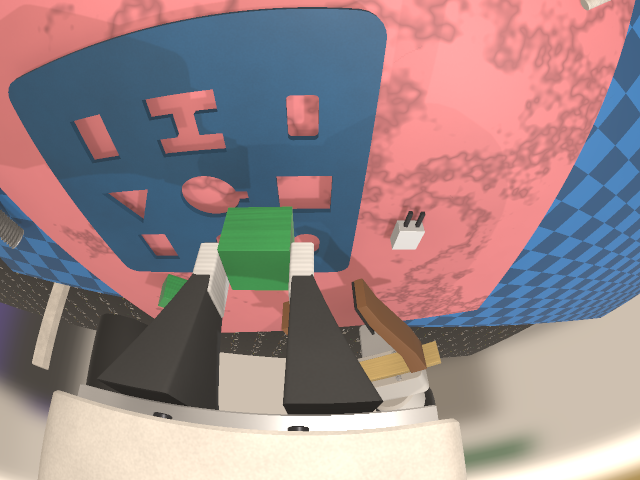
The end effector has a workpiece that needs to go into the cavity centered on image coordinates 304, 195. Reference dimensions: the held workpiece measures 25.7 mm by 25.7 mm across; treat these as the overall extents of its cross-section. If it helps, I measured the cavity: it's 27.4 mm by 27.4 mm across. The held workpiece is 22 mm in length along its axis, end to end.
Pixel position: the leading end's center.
(263, 229)

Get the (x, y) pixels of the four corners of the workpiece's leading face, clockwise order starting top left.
(228, 207), (292, 206), (295, 248), (239, 248)

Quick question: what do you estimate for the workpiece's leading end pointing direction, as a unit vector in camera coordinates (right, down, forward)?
[-0.02, -0.74, 0.67]

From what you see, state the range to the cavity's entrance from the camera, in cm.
15.7 cm

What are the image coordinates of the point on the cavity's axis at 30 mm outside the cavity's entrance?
(304, 244)

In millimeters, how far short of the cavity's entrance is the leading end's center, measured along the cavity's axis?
30 mm

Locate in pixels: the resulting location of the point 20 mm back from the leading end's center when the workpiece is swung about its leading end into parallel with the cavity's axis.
(259, 270)

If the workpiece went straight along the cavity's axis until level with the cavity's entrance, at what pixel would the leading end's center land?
(269, 179)

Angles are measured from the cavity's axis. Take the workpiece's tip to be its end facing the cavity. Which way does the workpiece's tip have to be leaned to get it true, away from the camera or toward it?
Toward

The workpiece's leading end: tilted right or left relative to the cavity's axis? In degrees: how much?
Right, 1°

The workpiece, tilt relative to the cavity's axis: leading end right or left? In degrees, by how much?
Right, 1°

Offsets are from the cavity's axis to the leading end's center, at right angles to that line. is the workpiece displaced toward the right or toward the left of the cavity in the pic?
toward the left

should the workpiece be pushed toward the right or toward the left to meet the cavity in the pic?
toward the right

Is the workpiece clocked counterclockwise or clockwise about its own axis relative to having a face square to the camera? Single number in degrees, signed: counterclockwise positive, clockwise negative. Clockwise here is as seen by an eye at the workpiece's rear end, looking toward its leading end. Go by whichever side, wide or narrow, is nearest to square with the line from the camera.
13

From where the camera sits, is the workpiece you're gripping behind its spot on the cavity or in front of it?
In front
